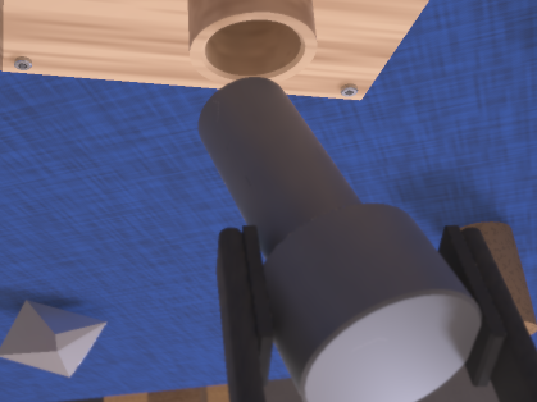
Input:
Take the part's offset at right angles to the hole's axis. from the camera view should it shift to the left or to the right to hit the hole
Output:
to the right
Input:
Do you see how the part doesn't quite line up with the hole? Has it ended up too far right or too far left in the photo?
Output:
It's ended up too far left.
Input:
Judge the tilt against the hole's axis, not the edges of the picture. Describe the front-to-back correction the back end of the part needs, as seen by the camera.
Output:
Leaning away from the camera
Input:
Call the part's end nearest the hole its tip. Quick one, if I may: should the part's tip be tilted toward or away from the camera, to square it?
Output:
Toward
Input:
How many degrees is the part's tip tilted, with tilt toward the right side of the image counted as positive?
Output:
-18.5°
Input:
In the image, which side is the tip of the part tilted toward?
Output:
Left
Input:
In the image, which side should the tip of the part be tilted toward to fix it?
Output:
Right
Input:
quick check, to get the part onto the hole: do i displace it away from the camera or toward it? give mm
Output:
toward the camera, 2.7 mm
